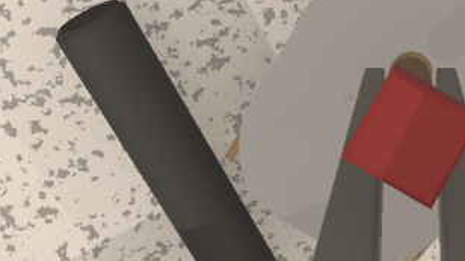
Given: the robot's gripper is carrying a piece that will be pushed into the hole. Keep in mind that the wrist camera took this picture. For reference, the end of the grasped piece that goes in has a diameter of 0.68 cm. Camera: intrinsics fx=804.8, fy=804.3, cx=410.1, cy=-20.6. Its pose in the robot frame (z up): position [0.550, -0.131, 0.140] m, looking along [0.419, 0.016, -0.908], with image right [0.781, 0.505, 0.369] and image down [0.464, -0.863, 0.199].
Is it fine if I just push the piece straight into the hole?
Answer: Yes. It's lined up and straight, so slide it straight in.
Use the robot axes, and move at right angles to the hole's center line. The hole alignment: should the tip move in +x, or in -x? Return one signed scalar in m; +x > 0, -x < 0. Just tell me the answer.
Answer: 0.0002
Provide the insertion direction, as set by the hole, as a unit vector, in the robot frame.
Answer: [0.43, 0.00, -0.90]
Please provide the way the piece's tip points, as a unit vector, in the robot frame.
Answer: [0.42, 0.00, -0.91]
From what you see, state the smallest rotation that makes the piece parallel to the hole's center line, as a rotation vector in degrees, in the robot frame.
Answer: [0, -1, 0]
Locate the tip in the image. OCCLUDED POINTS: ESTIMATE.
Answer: [409, 77]
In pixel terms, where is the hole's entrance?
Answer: [411, 73]
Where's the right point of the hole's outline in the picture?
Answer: [432, 73]
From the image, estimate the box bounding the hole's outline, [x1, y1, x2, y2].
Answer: [389, 51, 432, 94]
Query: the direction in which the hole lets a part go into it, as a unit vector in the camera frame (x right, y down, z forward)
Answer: [0.00, 0.02, 1.00]
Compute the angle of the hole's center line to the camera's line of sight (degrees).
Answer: 6°
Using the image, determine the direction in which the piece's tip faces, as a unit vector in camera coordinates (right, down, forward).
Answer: [-0.01, 0.01, 1.00]
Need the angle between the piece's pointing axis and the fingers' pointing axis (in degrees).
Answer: 37°
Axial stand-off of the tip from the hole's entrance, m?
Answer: Can't tell exactly from nearly end-on: roughly 0.0000 to 0.0120 m. A side view would help.
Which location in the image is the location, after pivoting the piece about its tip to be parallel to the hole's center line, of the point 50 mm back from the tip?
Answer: [408, 127]
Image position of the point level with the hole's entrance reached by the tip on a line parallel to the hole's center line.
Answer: [409, 73]
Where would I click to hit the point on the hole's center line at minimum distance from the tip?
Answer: [411, 77]
